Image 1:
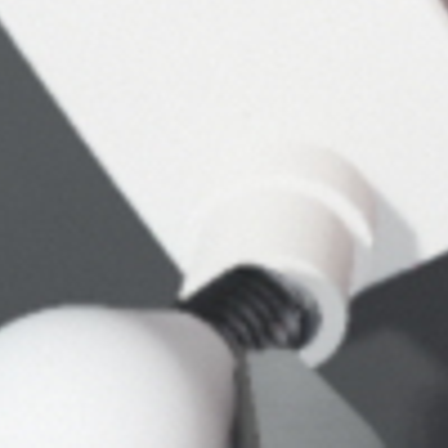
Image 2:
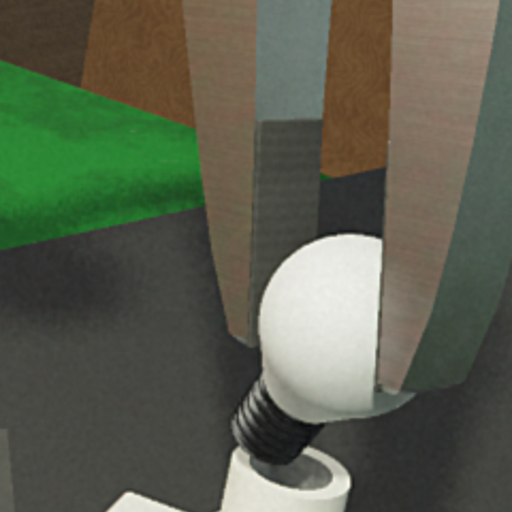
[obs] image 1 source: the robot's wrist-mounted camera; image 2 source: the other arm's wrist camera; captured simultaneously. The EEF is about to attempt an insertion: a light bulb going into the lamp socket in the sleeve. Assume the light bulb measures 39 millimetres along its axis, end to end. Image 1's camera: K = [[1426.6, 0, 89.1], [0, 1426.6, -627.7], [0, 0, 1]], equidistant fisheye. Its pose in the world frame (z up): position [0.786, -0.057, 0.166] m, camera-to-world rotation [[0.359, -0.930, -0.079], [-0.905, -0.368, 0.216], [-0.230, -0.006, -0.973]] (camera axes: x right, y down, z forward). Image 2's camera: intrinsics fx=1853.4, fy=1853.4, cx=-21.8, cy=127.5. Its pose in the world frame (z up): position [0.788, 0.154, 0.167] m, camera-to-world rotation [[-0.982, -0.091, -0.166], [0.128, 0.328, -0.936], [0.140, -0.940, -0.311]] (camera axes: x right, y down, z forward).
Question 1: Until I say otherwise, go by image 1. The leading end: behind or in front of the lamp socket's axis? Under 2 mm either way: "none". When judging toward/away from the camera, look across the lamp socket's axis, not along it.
in front
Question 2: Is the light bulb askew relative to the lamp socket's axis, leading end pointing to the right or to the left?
right
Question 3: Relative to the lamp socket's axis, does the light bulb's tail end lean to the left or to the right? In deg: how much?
left, 29 degrees
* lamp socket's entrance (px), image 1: [261, 316]
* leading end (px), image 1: [265, 308]
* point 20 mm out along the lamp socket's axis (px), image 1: [233, 435]
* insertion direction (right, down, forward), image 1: [0.23, 0.01, 0.97]
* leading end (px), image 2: [264, 433]
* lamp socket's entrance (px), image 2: [291, 468]
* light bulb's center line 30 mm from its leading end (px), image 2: [362, 312]
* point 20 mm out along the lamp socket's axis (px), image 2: [317, 347]
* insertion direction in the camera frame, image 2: [-0.14, 0.94, 0.31]
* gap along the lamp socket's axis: 6.2 mm
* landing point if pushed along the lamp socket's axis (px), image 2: [256, 471]
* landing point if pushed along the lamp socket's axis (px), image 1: [272, 274]
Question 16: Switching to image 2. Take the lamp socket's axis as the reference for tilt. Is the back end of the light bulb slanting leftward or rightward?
It slants rightward.
